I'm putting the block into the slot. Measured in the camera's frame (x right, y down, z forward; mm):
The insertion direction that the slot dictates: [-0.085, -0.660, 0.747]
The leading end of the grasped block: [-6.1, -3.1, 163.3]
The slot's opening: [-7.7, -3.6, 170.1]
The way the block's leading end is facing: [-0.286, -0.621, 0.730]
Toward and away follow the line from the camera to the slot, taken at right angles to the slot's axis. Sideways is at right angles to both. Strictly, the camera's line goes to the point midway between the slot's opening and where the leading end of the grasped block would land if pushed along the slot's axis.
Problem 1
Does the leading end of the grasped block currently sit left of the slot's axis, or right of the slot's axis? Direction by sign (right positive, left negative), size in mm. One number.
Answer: 1.3
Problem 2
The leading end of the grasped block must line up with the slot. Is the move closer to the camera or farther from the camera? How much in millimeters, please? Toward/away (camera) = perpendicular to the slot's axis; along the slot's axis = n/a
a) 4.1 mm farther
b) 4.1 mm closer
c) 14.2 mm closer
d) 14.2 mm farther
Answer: a
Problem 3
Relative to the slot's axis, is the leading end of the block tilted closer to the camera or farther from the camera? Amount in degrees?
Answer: 1 deg farther
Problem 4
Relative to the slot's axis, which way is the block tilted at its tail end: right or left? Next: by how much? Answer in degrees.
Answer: 12 deg right
